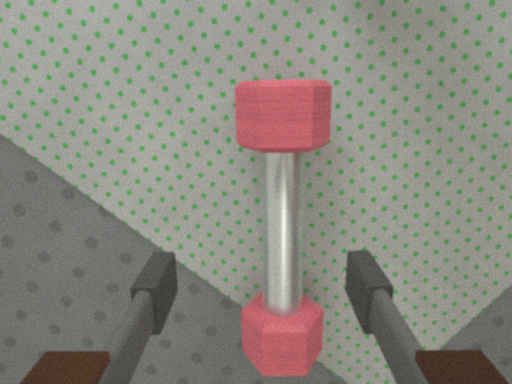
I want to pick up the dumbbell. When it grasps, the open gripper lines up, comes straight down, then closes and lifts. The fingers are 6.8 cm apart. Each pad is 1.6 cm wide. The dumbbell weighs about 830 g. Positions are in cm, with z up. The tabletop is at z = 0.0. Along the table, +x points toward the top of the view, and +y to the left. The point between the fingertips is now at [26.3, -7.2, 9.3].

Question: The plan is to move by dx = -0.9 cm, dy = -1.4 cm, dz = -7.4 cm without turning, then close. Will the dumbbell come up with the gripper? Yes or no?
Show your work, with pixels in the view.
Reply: Open fingertips: [228, 228] and [341, 227]
Their height above the table: 1.9 cm
Way in: clear.
The fingers overlap it by 1.5 cm from their tips.
Width at the pads: 2.3 cm
Once gripped, the pads press on it head-on.
Weight: about 830 g
Center of mass: [282, 231], 0.1 cm horizontally from the middle of where it's gripped
The pads can hold that.
Answer: Yes
